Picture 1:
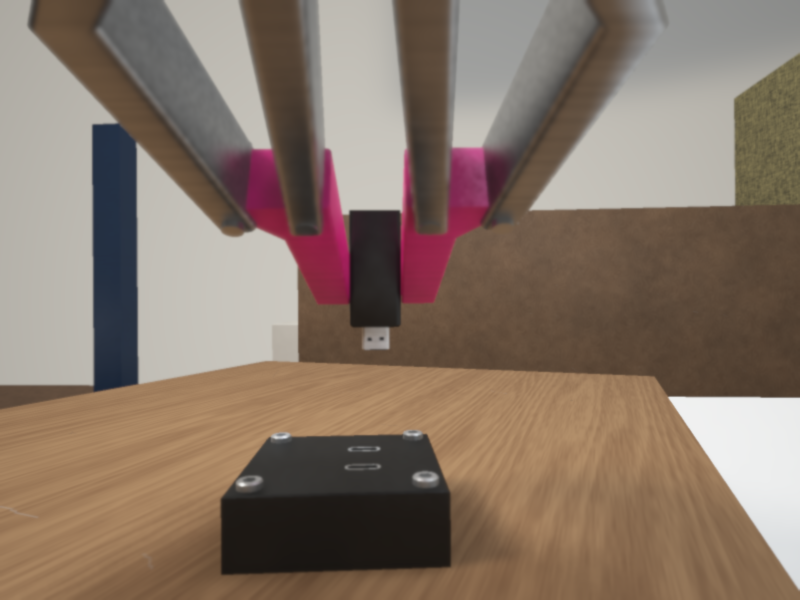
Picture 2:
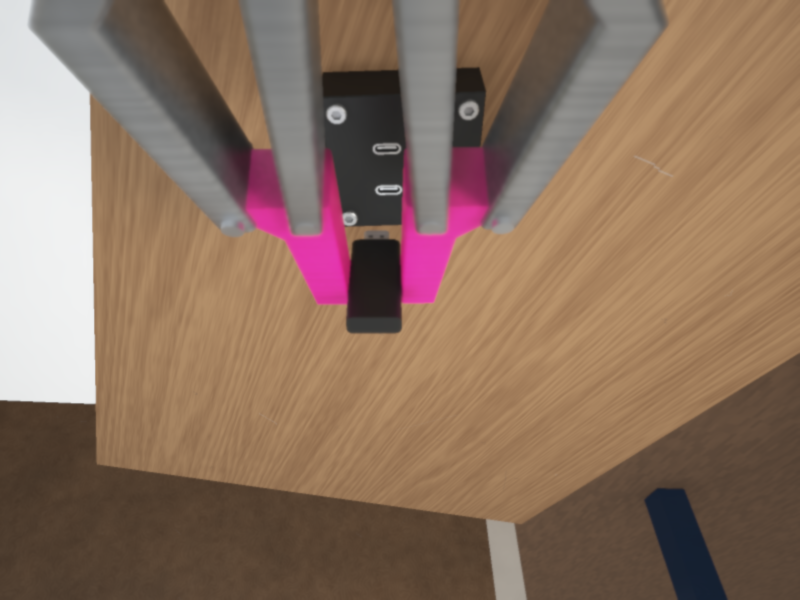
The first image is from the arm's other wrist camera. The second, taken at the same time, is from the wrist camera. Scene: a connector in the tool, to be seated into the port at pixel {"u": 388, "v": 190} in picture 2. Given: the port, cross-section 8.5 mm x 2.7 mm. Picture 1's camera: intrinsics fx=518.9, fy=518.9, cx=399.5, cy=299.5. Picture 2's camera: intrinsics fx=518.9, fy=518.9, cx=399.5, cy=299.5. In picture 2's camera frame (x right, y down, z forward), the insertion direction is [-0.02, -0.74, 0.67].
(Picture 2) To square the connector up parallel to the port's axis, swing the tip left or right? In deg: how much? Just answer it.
0°

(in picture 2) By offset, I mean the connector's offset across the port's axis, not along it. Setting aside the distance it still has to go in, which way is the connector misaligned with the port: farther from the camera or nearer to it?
Nearer

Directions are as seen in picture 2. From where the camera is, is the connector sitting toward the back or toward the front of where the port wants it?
front

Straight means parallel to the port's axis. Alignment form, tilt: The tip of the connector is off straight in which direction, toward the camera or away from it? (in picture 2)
The tip is off straight by 3° away from the camera.

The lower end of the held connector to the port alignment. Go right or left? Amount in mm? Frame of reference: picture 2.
right, 4.2 mm

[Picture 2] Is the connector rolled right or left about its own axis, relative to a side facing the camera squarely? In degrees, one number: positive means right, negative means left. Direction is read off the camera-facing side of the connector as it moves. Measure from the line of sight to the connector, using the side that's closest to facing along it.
-3
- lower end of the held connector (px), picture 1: [375, 349]
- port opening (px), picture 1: [364, 449]
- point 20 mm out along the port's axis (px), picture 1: [363, 384]
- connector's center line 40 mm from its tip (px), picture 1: [375, 215]
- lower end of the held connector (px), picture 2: [376, 233]
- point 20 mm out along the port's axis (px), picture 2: [389, 223]
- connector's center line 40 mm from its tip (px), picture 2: [374, 321]
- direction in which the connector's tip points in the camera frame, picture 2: [-0.01, -0.70, 0.71]
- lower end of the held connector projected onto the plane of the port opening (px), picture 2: [377, 177]
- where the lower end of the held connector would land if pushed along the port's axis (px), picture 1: [376, 454]

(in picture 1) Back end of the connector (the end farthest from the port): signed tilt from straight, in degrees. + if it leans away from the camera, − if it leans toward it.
-3°

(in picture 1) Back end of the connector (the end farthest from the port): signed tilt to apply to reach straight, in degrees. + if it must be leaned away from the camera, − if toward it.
3°
